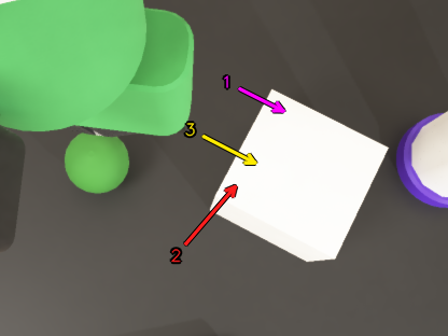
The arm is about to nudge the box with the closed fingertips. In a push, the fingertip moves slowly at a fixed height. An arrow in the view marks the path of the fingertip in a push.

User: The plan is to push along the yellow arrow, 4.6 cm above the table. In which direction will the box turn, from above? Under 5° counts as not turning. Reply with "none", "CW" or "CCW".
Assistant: none
